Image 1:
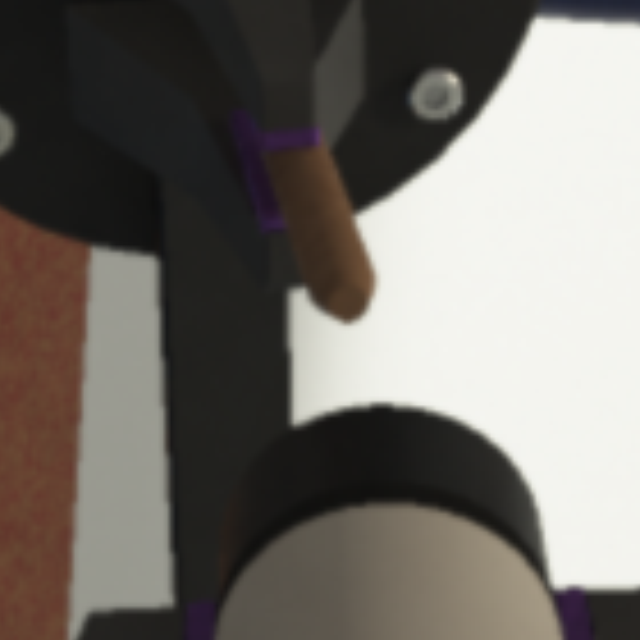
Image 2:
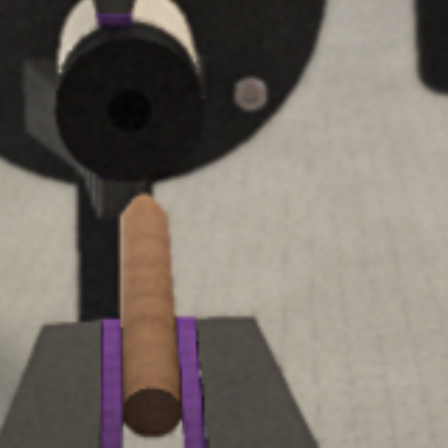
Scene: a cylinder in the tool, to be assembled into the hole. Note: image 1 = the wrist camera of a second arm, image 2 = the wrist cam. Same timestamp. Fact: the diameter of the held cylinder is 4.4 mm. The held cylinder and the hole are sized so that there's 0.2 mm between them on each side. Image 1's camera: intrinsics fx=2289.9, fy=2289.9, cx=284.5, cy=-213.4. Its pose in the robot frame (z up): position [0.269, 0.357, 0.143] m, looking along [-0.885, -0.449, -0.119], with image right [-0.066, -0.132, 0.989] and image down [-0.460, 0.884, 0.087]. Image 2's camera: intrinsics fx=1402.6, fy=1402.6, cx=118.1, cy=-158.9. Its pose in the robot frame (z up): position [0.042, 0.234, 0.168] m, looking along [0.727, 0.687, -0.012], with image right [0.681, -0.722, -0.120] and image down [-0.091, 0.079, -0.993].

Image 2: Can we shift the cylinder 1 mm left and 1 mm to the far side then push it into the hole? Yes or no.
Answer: No. That move goes the wrong way. Swing the cylinder's rear end 9 degrees to the near side, pivoting on its tip. Move the cylinder 1 mm left and 1 mm to the near side. Then slide it straight in.
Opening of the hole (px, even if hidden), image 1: (382, 545)
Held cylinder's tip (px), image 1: (349, 304)
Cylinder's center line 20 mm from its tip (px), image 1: (299, 165)
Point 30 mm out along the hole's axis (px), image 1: (367, 260)
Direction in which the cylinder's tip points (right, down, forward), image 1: [0.14, 0.26, -0.96]
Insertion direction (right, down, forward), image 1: [-0.01, 0.28, -0.96]
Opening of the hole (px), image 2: (130, 110)
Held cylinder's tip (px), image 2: (143, 206)
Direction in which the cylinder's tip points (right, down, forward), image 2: [0.00, -0.29, 0.96]
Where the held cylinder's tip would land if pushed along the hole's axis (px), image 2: (137, 121)
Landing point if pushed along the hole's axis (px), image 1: (357, 532)

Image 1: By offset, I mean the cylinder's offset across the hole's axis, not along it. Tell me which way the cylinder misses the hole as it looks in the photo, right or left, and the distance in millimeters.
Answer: Left, 1 millimeter

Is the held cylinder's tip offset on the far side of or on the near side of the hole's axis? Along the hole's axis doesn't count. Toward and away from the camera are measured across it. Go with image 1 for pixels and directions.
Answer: Near side

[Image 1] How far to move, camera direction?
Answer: 1 mm away from the camera.
